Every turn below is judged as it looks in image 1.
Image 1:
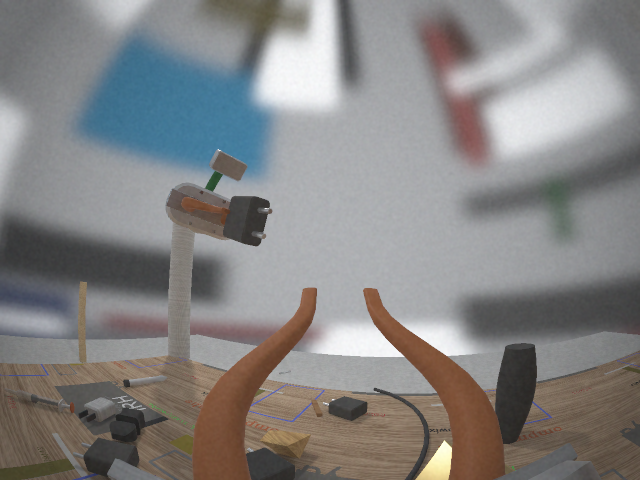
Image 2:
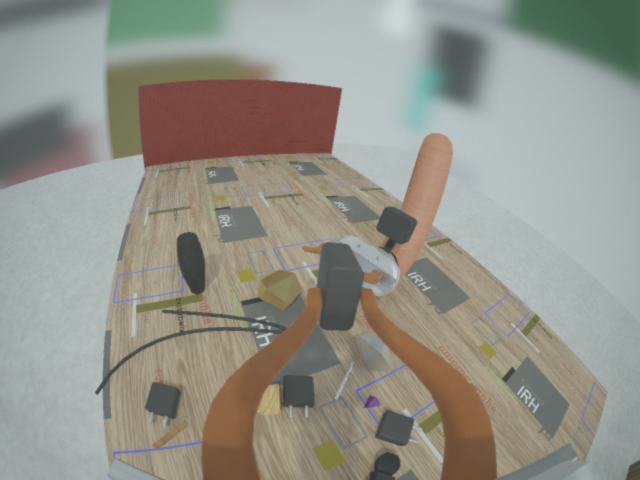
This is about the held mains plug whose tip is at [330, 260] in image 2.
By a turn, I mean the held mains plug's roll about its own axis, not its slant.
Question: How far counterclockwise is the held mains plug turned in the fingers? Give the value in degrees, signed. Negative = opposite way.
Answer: 6
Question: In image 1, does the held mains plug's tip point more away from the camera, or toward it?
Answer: toward
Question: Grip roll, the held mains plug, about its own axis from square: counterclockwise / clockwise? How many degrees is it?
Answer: counterclockwise, 6°
